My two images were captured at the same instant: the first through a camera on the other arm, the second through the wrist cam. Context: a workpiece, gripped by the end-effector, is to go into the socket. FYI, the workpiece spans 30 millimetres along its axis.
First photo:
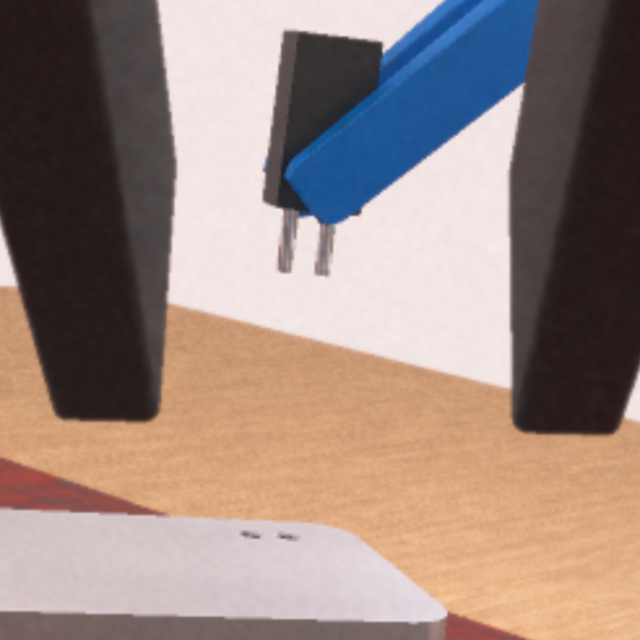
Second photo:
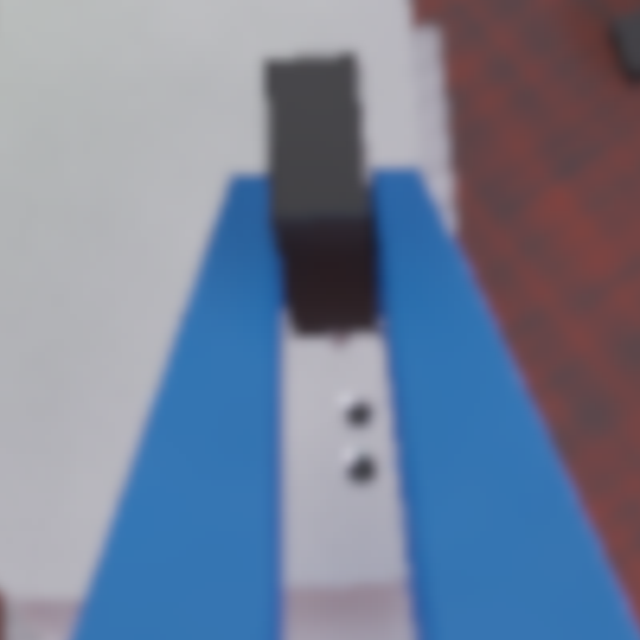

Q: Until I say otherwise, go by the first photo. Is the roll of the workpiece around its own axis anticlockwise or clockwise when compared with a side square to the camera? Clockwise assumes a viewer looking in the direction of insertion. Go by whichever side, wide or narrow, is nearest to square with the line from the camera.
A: Anticlockwise

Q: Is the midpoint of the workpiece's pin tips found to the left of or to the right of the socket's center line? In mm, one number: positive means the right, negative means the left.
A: 0.0
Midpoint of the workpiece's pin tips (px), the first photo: (302, 273)
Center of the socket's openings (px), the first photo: (269, 535)
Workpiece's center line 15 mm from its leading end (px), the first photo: (318, 155)
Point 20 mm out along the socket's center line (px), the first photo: (288, 384)
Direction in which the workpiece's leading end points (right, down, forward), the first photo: [-0.12, 0.98, 0.17]
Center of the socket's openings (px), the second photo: (359, 439)
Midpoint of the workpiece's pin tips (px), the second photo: (337, 303)
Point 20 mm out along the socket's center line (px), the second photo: (350, 367)
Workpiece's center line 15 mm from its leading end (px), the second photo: (327, 226)
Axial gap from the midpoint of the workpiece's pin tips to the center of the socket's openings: 34.4 mm
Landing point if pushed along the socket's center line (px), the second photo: (356, 438)
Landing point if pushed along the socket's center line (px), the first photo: (268, 535)
